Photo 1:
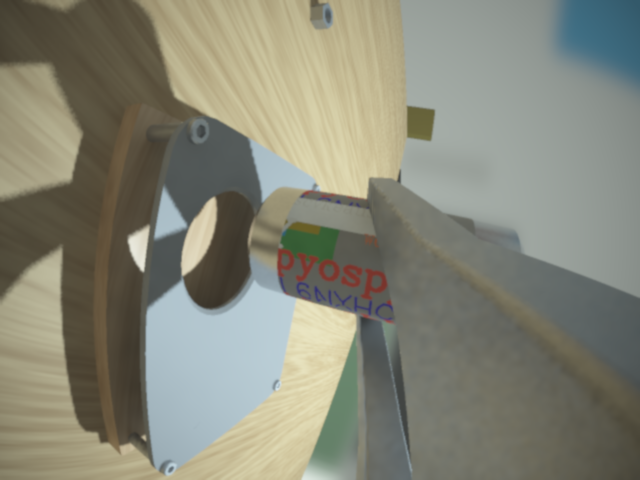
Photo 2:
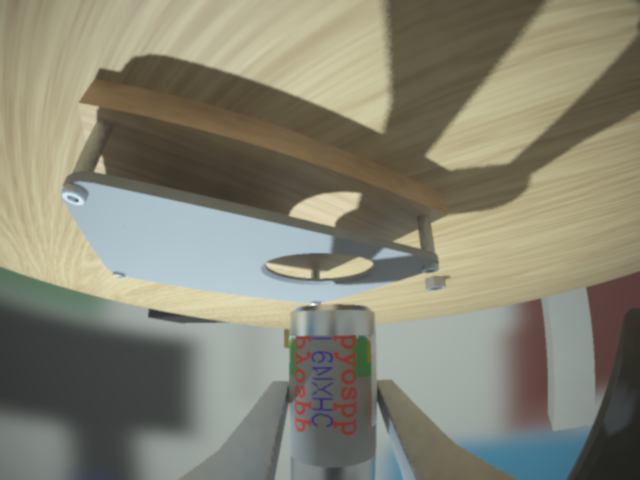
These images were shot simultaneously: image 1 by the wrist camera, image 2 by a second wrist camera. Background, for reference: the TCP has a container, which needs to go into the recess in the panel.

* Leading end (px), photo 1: (273, 236)
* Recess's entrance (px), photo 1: (229, 252)
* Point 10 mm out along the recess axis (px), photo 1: (256, 260)
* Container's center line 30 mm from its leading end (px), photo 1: (373, 259)
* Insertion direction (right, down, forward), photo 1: [-0.92, -0.21, 0.34]
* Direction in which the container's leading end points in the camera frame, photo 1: [-0.93, -0.20, 0.32]
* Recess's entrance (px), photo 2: (319, 272)
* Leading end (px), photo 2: (332, 309)
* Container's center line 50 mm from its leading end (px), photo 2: (332, 444)
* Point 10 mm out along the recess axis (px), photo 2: (319, 300)
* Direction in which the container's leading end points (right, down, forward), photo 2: [0.00, -0.94, 0.35]
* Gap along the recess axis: 11.9 mm
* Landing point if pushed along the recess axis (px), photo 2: (332, 277)
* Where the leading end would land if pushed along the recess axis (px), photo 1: (241, 229)

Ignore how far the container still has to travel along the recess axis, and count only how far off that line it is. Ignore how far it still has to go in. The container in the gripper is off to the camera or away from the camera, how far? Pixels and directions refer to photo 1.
Away from the camera, 2.7 mm.

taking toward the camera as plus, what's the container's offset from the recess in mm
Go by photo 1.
-2.7 mm

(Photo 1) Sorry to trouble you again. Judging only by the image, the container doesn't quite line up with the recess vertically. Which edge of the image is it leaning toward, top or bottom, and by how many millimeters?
Top, 8.0 mm

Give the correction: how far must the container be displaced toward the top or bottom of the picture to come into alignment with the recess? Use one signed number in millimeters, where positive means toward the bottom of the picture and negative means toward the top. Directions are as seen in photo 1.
+8.0 mm

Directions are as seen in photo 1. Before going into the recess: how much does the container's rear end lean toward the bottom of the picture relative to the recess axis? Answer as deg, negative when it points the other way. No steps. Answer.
-1

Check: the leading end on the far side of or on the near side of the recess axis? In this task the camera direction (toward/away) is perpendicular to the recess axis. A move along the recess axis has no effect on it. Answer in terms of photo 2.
Far side

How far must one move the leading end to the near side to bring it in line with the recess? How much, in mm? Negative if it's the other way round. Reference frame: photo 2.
7.1
